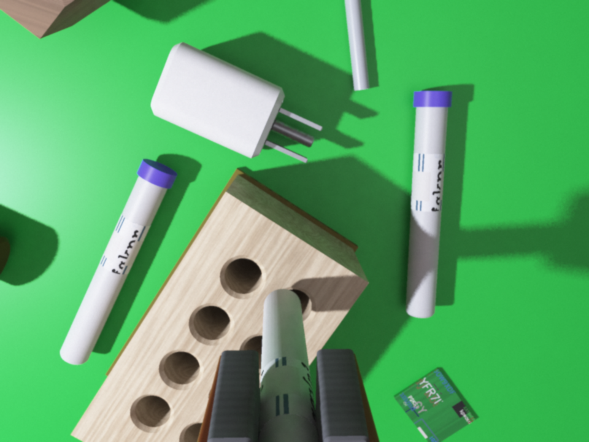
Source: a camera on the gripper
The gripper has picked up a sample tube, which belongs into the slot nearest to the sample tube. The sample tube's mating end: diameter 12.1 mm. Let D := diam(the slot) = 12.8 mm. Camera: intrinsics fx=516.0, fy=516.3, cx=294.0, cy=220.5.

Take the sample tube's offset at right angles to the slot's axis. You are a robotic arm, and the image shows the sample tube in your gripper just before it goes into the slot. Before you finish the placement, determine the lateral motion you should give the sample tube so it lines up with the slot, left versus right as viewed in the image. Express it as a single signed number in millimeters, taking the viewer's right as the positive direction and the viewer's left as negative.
+4 mm

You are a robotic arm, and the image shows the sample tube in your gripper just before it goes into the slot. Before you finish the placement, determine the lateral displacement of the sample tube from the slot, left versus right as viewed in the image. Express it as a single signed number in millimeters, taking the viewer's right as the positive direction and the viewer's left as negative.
-4 mm

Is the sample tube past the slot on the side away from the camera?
No

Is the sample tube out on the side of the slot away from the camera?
No

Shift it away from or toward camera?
Away
